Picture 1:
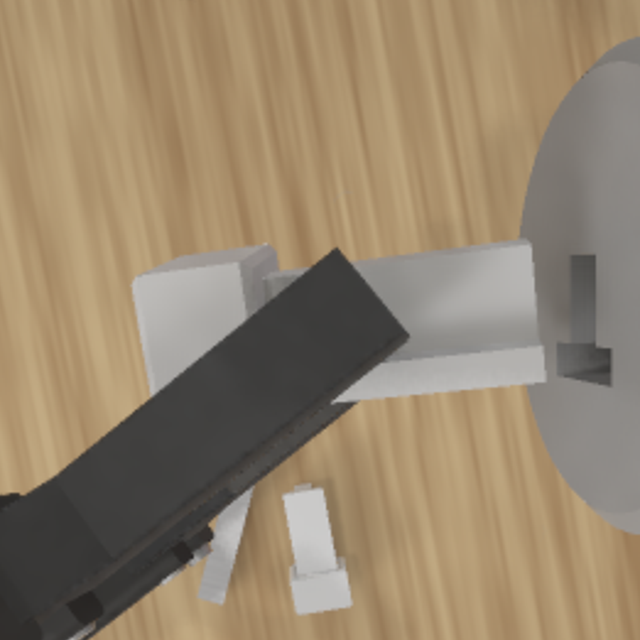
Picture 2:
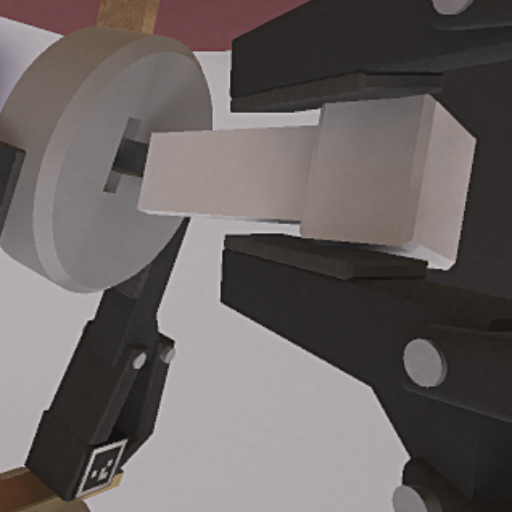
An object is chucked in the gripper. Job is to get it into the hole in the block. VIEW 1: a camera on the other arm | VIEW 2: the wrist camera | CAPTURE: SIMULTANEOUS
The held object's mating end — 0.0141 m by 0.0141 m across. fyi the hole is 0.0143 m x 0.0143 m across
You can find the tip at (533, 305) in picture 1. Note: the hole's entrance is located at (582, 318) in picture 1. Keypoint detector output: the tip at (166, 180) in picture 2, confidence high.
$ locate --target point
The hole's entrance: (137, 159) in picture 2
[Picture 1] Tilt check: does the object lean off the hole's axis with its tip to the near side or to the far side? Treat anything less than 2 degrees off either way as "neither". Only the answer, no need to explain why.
Near side

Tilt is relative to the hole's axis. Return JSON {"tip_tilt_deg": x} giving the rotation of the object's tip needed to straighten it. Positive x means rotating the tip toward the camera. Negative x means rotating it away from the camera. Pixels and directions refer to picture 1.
{"tip_tilt_deg": -17}

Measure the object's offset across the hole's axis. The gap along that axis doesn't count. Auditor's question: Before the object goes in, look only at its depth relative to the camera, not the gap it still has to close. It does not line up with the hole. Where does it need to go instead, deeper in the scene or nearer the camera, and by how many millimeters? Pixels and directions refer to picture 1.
Deeper in the scene, 2 mm

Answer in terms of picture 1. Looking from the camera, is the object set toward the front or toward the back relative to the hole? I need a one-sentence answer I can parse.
It is set toward the front.

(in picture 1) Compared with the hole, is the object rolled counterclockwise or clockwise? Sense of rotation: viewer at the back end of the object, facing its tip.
Clockwise

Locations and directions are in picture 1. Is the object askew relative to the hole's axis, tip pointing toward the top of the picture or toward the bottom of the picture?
Up

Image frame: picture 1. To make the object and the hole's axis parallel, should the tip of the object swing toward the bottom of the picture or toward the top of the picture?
Down

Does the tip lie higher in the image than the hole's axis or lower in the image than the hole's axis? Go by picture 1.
Higher

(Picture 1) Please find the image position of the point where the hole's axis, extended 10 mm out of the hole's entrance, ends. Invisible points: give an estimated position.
(496, 321)

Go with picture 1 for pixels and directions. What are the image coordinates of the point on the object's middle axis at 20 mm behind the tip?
(352, 326)

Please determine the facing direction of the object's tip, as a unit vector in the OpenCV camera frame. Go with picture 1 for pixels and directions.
[0.97, -0.10, -0.23]

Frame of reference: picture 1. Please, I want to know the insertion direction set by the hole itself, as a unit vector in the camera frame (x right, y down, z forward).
[1.00, -0.05, 0.06]

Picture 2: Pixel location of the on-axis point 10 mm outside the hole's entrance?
(182, 175)

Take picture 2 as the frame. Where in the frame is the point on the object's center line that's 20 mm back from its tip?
(274, 182)

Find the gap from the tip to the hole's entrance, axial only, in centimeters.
0.6

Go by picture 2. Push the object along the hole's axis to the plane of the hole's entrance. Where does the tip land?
(138, 170)

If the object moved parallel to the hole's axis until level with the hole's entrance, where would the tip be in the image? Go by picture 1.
(590, 302)

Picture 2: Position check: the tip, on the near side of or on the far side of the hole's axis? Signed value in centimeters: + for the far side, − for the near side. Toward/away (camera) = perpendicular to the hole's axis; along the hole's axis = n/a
0.2
